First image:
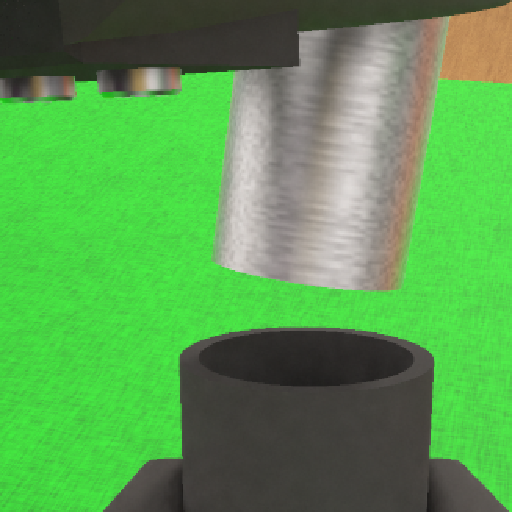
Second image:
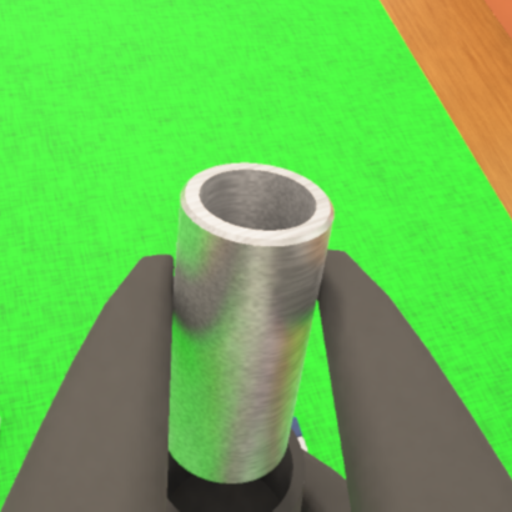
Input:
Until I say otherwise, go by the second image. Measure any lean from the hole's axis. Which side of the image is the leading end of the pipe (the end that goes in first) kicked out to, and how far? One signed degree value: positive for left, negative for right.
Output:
5°

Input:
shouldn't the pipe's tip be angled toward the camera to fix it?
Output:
no

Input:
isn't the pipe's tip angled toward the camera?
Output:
yes
